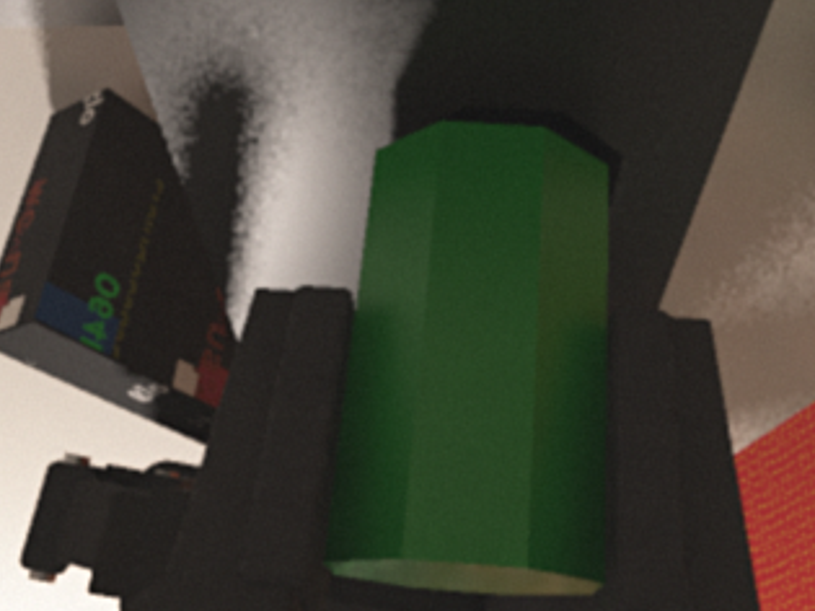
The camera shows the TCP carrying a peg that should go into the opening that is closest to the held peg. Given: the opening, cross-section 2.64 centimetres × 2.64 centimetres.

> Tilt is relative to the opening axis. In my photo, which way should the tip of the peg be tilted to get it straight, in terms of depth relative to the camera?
Away from the camera

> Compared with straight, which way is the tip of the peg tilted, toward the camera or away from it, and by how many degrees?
Toward the camera, 8°

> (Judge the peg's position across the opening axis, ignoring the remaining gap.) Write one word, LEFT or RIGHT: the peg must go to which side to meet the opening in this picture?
RIGHT

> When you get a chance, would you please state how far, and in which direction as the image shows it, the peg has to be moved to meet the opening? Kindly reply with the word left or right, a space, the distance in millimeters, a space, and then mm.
right 2 mm

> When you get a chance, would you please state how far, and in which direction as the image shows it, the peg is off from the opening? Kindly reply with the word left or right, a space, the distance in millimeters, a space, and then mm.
left 2 mm

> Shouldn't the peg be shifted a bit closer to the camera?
No

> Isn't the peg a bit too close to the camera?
Yes

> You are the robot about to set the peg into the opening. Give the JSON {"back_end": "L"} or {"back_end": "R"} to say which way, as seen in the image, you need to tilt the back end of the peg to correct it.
{"back_end": "R"}

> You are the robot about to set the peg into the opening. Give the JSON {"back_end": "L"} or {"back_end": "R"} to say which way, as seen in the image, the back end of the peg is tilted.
{"back_end": "L"}
